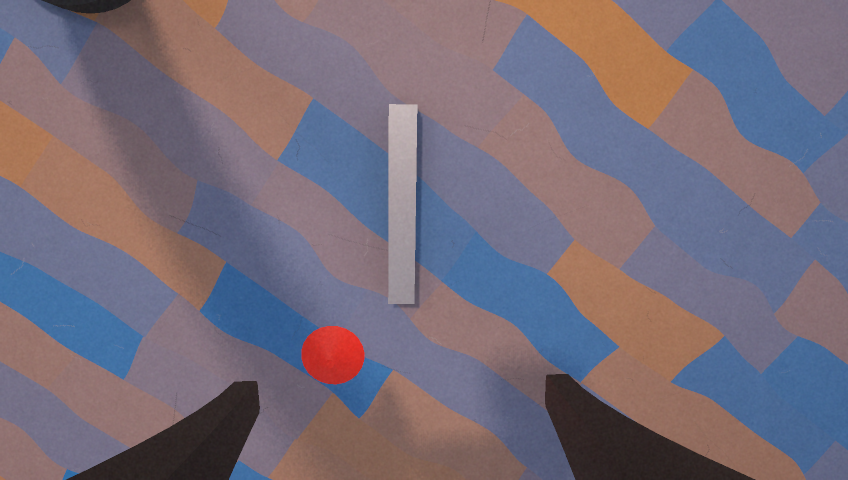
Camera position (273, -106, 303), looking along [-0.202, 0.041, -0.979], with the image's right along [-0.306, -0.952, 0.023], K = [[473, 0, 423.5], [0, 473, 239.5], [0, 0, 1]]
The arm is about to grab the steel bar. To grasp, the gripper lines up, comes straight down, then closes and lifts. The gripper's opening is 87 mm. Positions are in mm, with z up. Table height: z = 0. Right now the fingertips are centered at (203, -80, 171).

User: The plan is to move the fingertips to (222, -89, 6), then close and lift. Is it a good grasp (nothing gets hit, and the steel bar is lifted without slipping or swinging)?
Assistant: Yes.

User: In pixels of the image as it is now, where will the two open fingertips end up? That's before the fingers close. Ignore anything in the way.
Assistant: (345, 228) and (481, 225)

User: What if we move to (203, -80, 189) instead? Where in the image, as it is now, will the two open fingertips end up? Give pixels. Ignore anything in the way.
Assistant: (237, 431) and (563, 423)

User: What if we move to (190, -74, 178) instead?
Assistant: (251, 450) and (544, 442)

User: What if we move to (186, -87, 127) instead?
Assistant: (328, 368) and (544, 364)

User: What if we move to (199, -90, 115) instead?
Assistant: (328, 326) and (535, 322)
